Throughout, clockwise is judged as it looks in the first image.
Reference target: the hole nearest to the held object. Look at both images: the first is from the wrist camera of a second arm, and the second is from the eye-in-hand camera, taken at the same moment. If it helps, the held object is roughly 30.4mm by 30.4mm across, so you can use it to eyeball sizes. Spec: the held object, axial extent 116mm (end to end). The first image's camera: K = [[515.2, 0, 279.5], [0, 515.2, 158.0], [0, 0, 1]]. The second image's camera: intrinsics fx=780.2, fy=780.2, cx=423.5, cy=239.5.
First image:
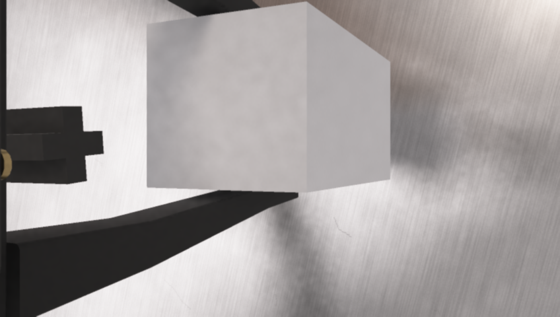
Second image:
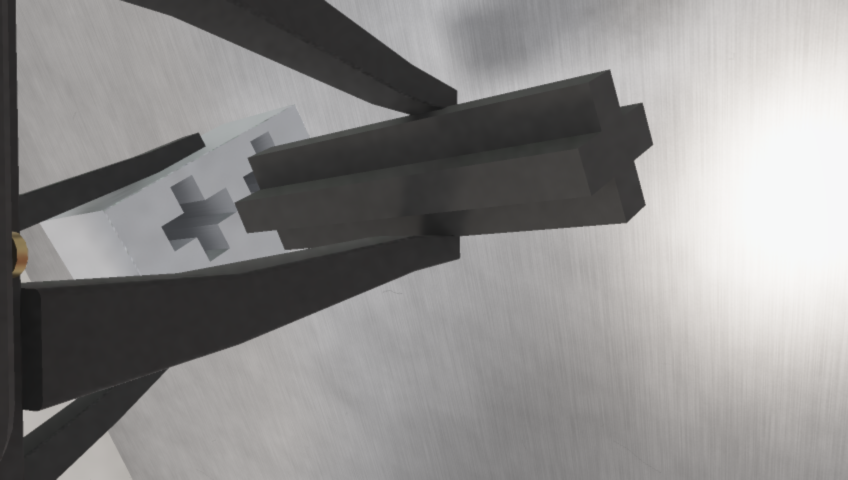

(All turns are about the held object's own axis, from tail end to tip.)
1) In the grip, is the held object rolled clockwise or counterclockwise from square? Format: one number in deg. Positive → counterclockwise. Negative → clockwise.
-23.7
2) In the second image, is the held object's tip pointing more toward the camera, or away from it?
Away
